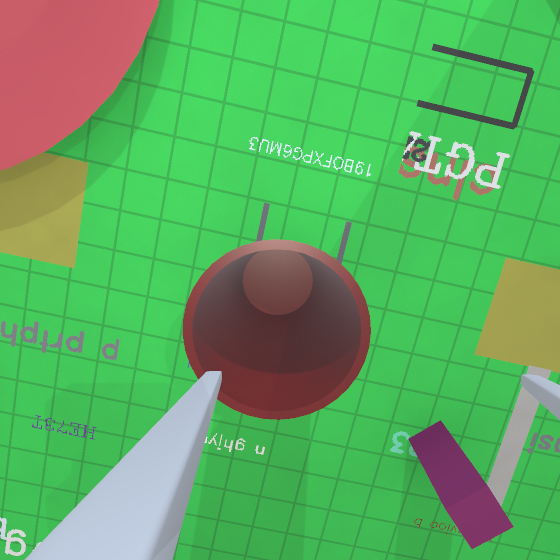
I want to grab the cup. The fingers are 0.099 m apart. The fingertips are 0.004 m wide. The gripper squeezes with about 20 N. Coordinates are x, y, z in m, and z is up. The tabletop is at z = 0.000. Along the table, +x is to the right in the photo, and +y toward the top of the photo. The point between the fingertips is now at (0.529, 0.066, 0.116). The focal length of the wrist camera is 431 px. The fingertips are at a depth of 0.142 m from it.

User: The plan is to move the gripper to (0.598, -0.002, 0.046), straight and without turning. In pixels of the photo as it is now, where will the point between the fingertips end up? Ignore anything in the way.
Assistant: (470, 444)

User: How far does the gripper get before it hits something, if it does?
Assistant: About 0.033 m

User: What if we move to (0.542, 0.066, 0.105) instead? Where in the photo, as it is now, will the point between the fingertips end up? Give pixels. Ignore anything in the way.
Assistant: (402, 364)

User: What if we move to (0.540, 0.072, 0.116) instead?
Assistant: (404, 361)

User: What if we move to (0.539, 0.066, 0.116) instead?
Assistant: (400, 377)
